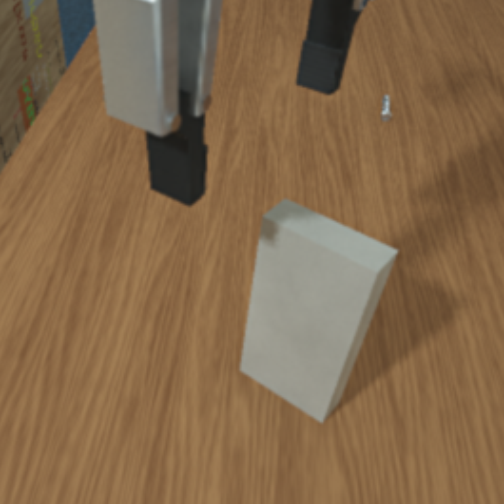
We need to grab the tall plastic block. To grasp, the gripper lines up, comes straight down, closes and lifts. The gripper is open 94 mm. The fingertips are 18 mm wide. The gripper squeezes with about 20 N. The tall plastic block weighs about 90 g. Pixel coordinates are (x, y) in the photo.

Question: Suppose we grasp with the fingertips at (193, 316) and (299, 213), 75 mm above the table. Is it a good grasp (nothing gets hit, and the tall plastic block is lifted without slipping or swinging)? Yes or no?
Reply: Yes
